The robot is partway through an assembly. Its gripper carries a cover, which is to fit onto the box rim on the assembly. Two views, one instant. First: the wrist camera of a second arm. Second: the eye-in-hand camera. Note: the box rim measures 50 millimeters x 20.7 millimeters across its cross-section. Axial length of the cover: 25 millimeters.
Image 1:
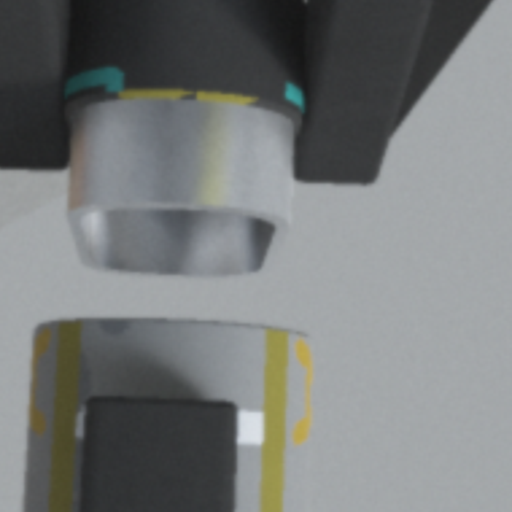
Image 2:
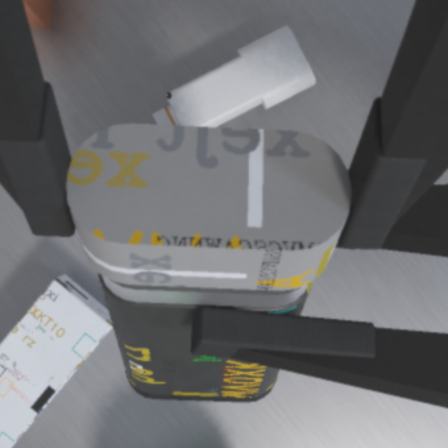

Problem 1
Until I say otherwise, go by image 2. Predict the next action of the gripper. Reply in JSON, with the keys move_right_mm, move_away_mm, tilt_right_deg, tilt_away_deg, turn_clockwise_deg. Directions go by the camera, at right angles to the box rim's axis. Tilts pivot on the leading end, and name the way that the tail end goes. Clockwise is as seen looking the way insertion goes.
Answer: {"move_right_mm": 0.0, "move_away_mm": 0.0, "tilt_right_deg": 0, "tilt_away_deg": 0, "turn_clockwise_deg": 0}
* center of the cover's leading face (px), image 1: (173, 349)
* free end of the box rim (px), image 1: (177, 245)
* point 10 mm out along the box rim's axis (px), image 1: (173, 345)
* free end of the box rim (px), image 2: (206, 249)
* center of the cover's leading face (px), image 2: (207, 232)
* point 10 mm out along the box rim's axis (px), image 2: (207, 232)
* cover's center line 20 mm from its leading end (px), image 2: (209, 195)
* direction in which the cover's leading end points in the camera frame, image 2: [-0.04, 0.39, 0.92]
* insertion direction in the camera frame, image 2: [-0.04, 0.39, 0.92]
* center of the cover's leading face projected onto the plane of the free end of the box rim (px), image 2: (206, 249)
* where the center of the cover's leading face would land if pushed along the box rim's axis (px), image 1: (177, 245)
